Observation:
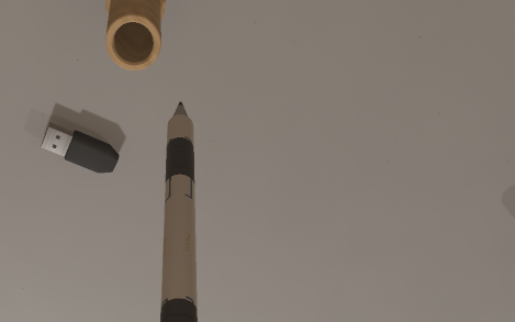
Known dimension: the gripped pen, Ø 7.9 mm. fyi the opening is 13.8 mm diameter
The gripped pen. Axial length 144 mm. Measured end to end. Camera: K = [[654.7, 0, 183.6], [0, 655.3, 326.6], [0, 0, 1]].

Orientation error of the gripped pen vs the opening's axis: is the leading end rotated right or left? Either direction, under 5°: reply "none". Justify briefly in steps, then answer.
Leading end at (180, 102)
50 mm back along its center line: (179, 194)
If it were straight, that would be at (186, 191)
The difference has a component of 6.4 px left
At about 3.83 px/mm, that's 6.4 / 3.83 = 1.7 mm
Its back end leans asin(1.7 / 50) = 2° that way, so its leading end points right
=> none

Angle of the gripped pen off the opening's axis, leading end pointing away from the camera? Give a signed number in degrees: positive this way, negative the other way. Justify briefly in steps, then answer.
Leading end at (180, 102)
50 mm back along its center line: (179, 194)
If it were straight, that would be at (186, 191)
The difference has a component of 2.4 px away from the camera
At about 3.27 px/mm, that's 2.4 / 3.27 = 0.7 mm
Its back end leans asin(0.7 / 50) = 1° that way, so its leading end points toward the camera
=> -1

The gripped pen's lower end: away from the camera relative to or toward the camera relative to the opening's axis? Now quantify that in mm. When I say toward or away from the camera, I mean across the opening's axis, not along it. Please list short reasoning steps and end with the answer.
Leading end at (180, 102), opening at (133, 43)
Gap along the axis ≈ 33.9 mm
Pushed straight in, it lands at (177, 57)
Its miss has a component of 13.9 px away from the camera
Scale that way ≈ 2.89 px/mm
Offset = 13.9 / 2.89 = 4.8 mm
=> 4.8 mm away
